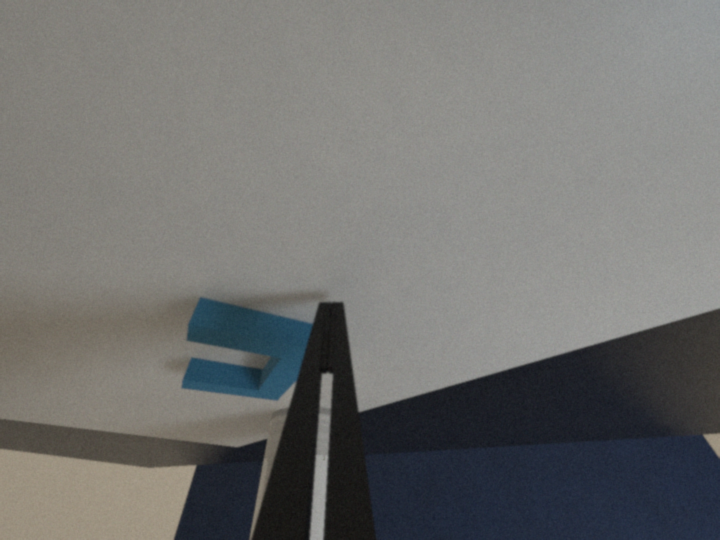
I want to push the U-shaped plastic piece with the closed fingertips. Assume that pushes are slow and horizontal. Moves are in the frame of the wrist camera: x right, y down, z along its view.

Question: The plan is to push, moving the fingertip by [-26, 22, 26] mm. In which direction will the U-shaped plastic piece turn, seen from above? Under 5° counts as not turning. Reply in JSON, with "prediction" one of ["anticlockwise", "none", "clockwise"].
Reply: {"prediction": "none"}

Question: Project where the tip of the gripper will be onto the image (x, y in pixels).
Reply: [281, 345]

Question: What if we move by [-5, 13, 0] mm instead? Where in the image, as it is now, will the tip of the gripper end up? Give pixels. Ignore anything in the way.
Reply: [319, 338]
